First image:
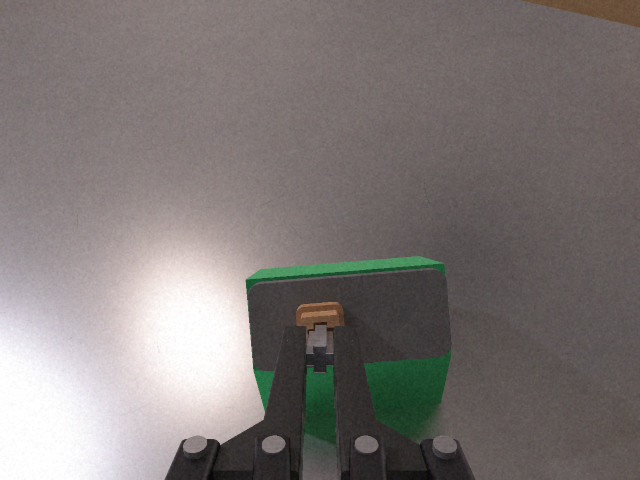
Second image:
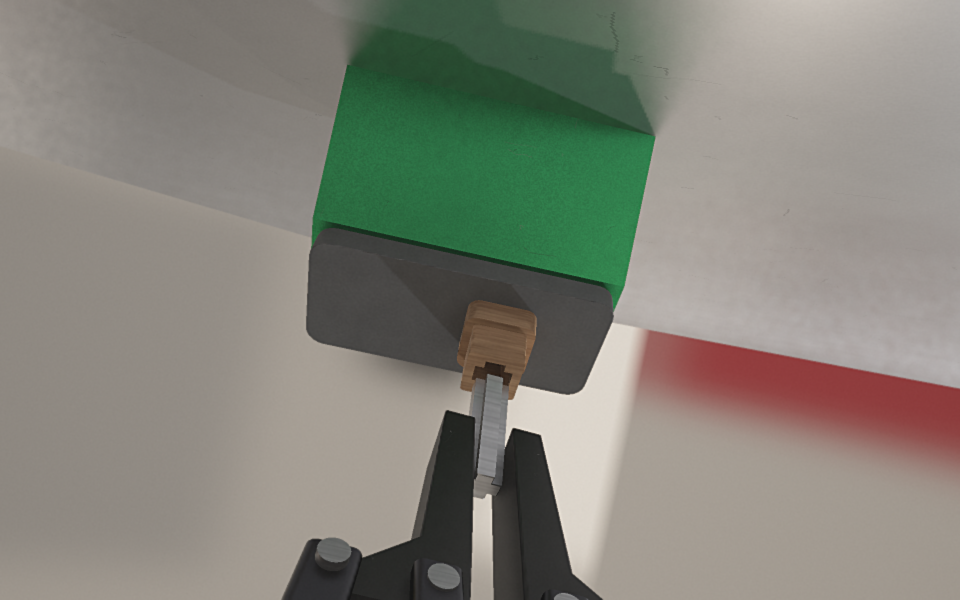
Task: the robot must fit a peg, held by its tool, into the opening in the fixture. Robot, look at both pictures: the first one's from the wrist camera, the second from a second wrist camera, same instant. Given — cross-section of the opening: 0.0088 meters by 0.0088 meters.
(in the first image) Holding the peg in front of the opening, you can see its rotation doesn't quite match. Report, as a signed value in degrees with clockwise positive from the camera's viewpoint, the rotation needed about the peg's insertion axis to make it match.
-5 degrees
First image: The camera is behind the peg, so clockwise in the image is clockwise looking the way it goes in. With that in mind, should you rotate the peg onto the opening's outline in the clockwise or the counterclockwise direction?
Rotate it in the counterclockwise direction.
